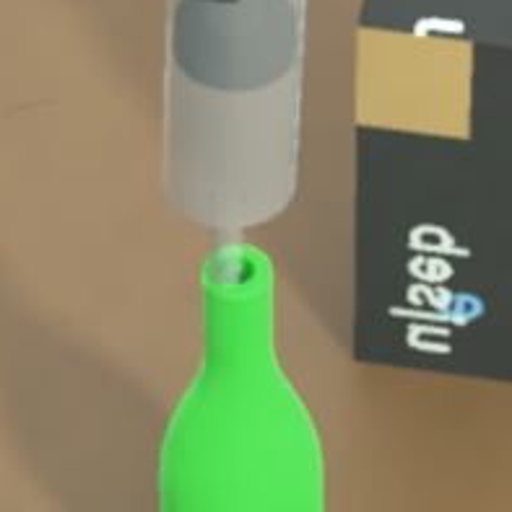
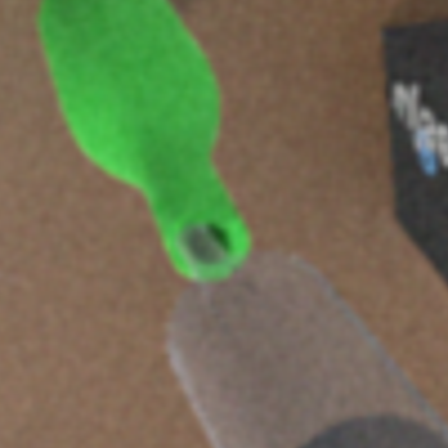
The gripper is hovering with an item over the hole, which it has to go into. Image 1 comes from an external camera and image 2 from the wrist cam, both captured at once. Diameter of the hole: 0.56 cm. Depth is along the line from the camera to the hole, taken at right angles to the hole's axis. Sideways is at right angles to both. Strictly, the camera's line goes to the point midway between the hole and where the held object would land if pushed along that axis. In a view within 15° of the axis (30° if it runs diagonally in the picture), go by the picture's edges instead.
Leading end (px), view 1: x=224, y=277
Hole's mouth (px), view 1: x=237, y=270
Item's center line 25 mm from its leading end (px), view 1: x=229, y=158
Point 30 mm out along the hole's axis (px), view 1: x=234, y=142
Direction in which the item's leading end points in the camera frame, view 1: [-0.08, 0.75, 0.66]
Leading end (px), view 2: x=193, y=239
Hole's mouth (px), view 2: x=210, y=245
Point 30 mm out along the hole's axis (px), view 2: x=278, y=389
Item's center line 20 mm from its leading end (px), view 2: x=252, y=329
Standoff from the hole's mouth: 0.7 mm
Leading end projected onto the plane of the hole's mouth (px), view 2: x=191, y=236
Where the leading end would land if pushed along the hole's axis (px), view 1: x=224, y=280
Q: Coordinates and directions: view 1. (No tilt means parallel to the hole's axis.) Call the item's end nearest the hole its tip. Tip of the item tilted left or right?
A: Left
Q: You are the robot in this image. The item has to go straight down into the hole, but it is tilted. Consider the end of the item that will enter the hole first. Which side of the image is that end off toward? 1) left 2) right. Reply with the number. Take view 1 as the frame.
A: 1
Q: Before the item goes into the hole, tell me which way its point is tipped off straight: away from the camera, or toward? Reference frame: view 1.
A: Toward
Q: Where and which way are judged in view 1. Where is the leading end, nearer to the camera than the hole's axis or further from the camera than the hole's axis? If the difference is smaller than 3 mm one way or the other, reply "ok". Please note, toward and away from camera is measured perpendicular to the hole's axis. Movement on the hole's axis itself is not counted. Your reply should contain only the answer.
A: ok
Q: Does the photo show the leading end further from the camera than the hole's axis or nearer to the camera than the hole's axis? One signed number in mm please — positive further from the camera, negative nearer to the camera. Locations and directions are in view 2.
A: -2.0
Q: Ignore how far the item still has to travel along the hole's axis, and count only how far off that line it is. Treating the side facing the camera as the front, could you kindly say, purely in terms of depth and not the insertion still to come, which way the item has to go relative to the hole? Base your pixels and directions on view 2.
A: Toward the back
